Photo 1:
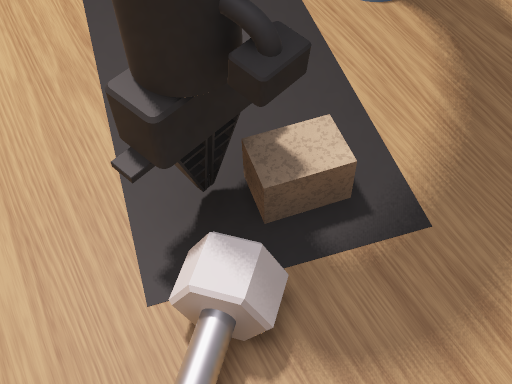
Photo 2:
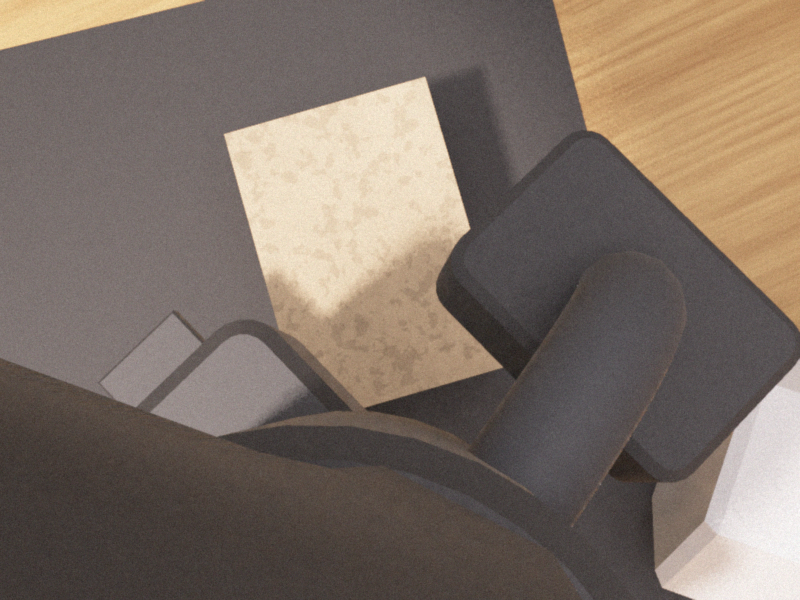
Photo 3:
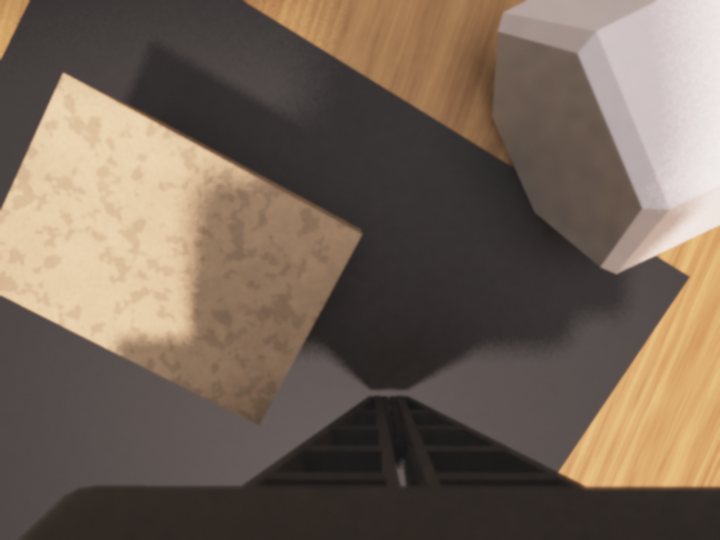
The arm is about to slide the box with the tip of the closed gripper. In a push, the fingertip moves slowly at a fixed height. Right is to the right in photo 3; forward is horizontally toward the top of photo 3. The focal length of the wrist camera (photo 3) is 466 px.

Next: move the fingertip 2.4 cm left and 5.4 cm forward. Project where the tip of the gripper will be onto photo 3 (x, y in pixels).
[309, 234]

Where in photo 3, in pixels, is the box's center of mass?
[199, 249]

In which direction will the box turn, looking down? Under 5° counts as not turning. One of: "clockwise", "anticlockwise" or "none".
anticlockwise
